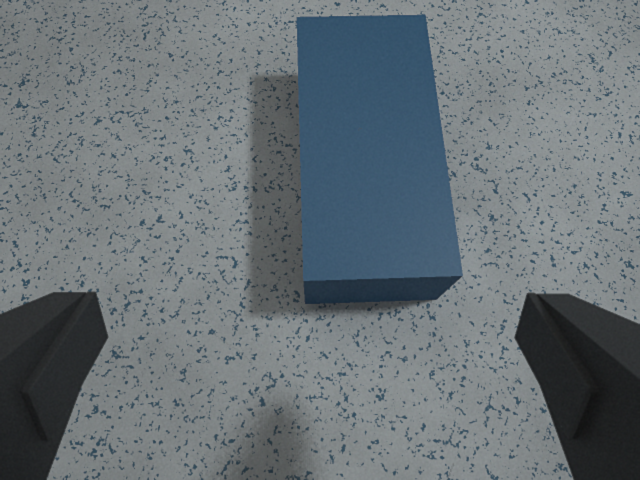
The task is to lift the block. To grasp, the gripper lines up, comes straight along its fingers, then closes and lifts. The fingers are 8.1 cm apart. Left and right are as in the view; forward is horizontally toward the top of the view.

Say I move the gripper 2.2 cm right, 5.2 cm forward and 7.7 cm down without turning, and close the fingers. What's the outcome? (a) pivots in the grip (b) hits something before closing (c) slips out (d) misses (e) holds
e

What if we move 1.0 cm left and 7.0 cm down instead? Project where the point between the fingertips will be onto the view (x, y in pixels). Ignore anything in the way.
(282, 355)

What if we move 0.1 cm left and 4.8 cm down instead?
(310, 346)

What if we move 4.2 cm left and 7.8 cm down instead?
(192, 357)

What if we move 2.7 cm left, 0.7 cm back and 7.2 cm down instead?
(232, 376)

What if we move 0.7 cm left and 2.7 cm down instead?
(285, 335)

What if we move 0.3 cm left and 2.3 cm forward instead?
(299, 207)

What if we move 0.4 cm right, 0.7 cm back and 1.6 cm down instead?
(329, 357)
